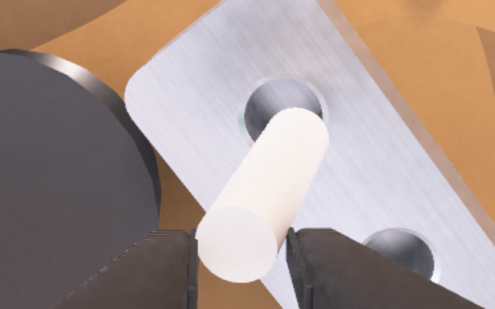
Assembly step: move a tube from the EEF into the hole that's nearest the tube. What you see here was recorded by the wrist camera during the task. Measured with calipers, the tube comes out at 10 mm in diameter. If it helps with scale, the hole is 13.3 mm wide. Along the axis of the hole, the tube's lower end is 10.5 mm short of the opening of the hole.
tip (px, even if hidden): (298, 136)

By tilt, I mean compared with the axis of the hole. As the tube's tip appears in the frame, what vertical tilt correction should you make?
Tip tilted down

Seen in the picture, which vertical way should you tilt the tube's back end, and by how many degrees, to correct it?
Up, 4°
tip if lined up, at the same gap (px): (278, 134)

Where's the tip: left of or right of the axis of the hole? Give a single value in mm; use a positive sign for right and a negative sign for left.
3.0

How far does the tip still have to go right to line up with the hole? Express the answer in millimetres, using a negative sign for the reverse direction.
-3.0
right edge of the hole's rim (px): (322, 120)
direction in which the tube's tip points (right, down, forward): [0.28, -0.40, 0.87]
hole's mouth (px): (282, 118)
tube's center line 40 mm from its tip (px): (236, 243)
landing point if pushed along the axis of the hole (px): (300, 120)

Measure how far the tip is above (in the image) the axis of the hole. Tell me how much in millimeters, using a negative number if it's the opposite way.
-0.2

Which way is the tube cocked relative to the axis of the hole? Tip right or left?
right

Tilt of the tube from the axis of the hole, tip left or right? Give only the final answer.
right
